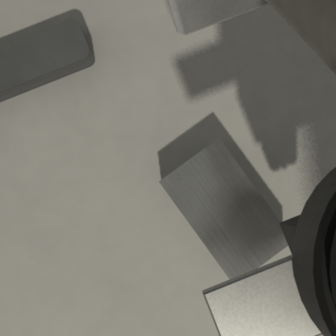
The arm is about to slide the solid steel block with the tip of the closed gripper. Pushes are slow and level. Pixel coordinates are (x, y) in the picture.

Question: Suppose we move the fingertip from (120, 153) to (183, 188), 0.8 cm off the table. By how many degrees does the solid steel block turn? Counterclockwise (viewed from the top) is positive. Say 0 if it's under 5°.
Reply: 0
